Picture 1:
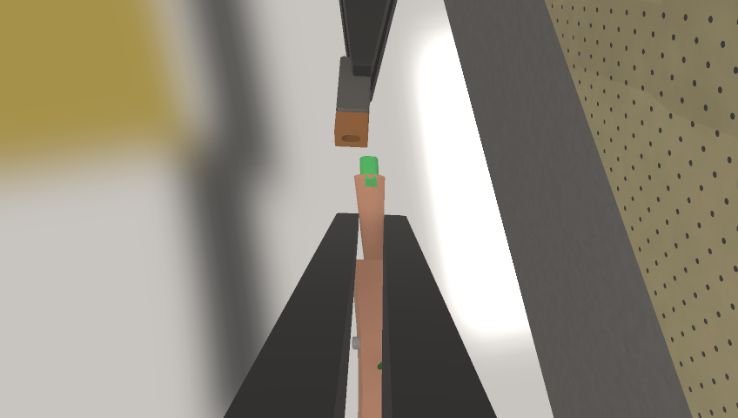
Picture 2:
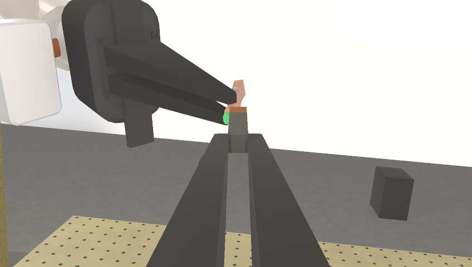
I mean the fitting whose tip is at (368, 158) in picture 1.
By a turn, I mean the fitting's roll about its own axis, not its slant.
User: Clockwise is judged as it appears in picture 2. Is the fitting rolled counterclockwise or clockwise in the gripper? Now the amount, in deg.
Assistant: 10 degrees counterclockwise
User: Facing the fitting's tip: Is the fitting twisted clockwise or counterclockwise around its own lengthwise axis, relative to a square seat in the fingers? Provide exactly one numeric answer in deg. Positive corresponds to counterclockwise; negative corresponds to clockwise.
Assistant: 10
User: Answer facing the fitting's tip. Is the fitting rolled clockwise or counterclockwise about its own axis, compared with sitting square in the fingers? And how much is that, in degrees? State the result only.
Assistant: 10 degrees counterclockwise
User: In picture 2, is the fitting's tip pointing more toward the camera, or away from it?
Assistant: Toward
